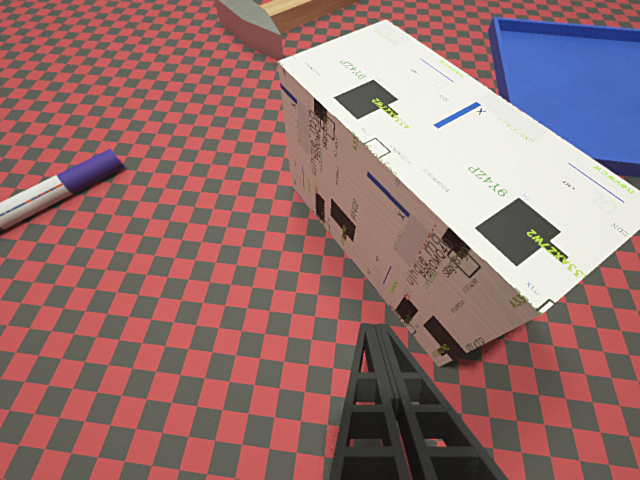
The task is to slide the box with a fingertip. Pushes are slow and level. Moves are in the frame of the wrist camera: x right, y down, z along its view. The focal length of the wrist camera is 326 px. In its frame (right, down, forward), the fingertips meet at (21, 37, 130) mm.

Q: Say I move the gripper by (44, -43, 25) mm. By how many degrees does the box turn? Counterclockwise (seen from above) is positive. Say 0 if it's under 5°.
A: 18

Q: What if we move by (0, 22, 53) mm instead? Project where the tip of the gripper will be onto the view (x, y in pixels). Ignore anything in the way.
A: (358, 346)

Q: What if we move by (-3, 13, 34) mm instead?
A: (356, 340)
